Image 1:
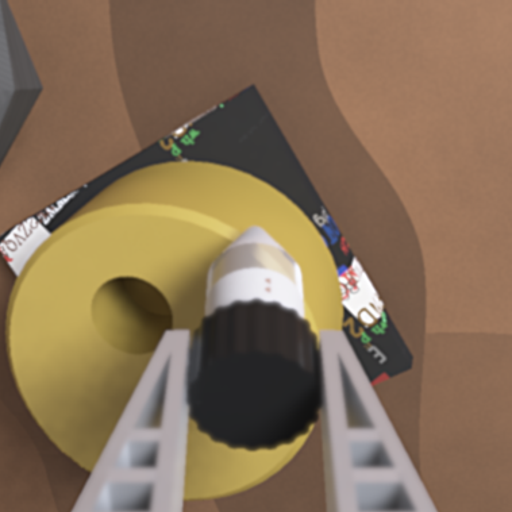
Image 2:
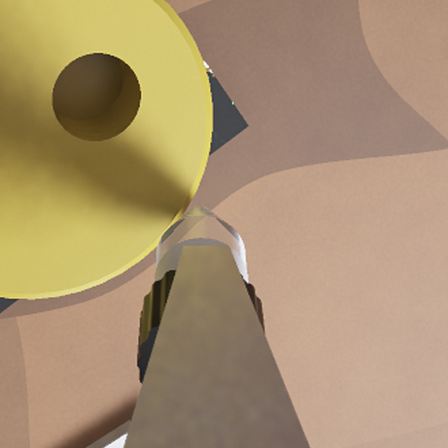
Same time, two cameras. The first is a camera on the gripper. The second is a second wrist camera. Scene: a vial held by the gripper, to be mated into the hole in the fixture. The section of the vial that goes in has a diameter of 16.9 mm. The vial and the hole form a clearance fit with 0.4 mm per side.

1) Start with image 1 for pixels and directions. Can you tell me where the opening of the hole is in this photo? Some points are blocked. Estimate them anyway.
(131, 315)

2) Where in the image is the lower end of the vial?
(254, 235)

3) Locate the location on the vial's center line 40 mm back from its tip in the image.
(254, 372)

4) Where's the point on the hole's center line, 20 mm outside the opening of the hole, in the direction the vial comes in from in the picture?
(98, 358)

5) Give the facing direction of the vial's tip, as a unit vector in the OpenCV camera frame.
[0.00, -0.61, 0.79]

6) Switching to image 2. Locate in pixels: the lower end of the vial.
(199, 214)

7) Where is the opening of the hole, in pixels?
(96, 97)

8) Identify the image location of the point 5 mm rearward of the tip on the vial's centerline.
(200, 227)

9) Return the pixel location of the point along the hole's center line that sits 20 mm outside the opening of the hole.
(112, 119)

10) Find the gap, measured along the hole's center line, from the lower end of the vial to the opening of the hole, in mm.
0.8 mm

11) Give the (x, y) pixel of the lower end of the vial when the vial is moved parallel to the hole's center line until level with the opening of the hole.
(198, 213)

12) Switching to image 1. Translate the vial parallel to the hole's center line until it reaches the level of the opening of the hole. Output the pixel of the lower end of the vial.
(255, 234)

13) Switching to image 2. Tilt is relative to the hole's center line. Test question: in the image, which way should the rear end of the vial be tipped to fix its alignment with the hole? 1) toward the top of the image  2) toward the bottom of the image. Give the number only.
1

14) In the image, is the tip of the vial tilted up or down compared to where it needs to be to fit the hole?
up

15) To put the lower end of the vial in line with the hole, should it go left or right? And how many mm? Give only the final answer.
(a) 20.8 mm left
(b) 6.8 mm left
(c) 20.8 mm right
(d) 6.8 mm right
a

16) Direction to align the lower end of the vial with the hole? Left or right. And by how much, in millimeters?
left, 20.8 mm

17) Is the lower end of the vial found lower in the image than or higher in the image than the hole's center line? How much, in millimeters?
lower, 25.1 mm

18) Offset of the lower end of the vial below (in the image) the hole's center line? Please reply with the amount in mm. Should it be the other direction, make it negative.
25.1

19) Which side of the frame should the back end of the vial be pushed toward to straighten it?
Right

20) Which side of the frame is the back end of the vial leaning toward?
Left

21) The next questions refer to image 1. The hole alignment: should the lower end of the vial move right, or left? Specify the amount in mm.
left, 26.0 mm

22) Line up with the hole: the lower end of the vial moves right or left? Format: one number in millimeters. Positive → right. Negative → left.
-26.0
